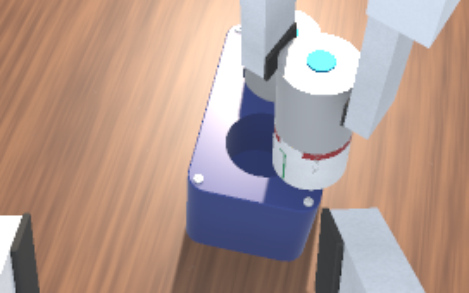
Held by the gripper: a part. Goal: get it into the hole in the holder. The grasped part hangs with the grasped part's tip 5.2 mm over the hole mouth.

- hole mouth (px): [264, 144]
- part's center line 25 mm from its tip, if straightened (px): [318, 126]
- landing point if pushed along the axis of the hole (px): [307, 166]
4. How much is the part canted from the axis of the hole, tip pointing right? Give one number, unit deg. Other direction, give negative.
5.2
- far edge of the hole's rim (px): [271, 114]
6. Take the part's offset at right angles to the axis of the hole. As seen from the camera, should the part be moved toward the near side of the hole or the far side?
far
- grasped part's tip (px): [309, 159]
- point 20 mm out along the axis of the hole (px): [268, 118]
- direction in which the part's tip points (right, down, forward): [0.06, 0.64, 0.76]
